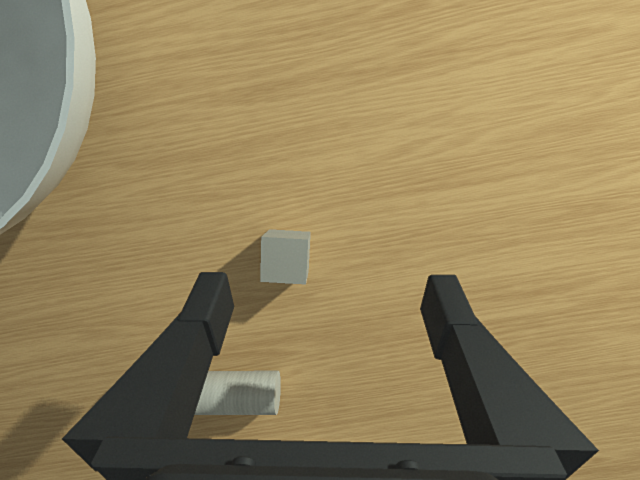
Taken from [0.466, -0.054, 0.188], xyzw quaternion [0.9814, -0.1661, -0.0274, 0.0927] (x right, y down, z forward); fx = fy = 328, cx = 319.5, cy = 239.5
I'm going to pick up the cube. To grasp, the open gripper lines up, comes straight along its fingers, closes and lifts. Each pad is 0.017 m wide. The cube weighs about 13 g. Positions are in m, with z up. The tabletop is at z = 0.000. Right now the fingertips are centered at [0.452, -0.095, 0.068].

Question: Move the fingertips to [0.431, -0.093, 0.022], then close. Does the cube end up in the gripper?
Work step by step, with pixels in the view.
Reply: Open fingertips: [218, 267] and [358, 269]
Their height above the table: 0.022 m
Way in: clear.
The fingers overlap it by 0.006 m from their tips.
Width at the pads: 0.023 m
Once gripped, the pads press on it head-on.
Weight: about 13 g
Center of mass: [286, 255]
The pads can hold that.
Answer: Yes
